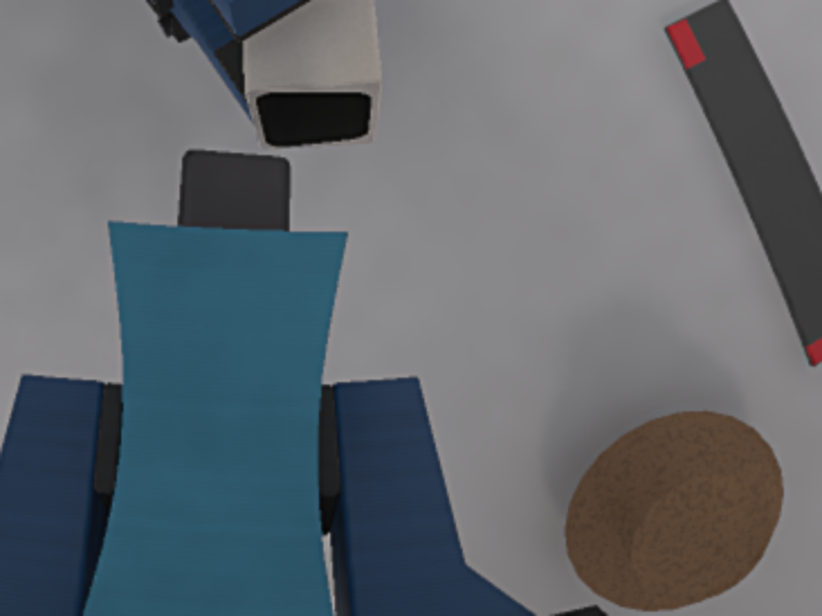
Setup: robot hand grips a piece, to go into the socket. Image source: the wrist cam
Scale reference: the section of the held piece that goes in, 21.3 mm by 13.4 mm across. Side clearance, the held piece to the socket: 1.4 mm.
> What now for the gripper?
Swing the piece's rear end 3 degrees to the right and 2 degrees toward the viewer, pivoting on its leading end. Turn it 5 degrees anticlockwise, as seen from its rear end. Move the piece 10.9 mm to the right and 8.4 mm away from the viewer. Then slide it straight in.
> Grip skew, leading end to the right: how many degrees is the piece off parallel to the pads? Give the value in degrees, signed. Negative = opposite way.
3
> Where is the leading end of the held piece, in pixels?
[238, 171]
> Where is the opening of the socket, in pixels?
[315, 120]
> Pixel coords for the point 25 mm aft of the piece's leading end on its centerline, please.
[230, 355]
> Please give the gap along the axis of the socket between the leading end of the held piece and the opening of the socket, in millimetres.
10.2
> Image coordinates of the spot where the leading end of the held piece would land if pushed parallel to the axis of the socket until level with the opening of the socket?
[238, 101]
